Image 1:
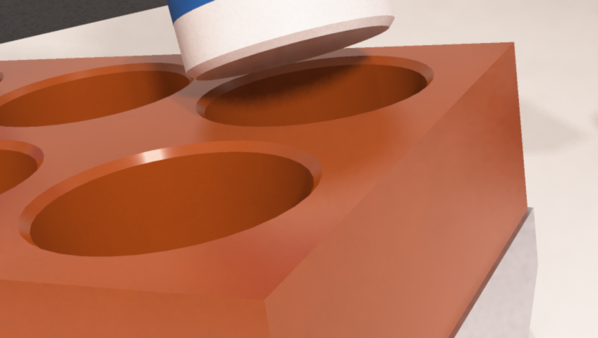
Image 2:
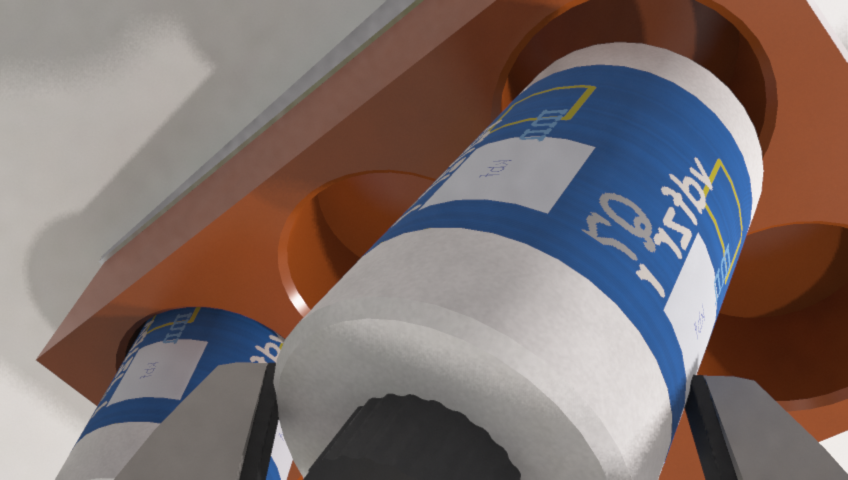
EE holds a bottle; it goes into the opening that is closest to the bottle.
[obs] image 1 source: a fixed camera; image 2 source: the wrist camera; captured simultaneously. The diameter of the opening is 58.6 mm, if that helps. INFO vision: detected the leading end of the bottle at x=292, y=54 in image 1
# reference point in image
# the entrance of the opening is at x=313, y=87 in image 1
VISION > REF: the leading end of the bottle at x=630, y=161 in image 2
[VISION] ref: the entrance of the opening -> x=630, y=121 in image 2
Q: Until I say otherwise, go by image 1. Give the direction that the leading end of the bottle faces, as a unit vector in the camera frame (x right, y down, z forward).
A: [0.26, 0.97, 0.01]
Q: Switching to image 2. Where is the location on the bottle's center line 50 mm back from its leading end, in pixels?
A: x=552, y=285
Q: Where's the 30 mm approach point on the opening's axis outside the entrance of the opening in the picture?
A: x=640, y=191
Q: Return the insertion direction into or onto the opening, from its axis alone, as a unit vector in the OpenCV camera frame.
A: [0.12, -0.57, 0.81]
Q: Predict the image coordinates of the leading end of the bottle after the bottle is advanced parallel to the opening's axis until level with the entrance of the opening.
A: x=627, y=139
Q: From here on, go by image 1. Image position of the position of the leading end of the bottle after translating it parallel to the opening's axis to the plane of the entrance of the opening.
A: x=298, y=92
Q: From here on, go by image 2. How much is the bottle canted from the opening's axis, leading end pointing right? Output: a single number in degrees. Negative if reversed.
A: 19
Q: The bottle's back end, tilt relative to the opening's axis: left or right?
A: left
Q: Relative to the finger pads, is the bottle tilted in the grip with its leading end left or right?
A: right
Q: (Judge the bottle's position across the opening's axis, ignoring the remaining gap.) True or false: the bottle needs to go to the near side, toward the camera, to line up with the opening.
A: True
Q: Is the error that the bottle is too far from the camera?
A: Yes
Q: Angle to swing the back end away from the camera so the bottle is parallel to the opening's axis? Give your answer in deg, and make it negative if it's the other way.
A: 6
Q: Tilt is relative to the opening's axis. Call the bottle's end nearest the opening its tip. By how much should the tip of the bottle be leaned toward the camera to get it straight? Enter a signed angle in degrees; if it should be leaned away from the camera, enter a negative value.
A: 6°
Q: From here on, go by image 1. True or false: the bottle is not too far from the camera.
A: True
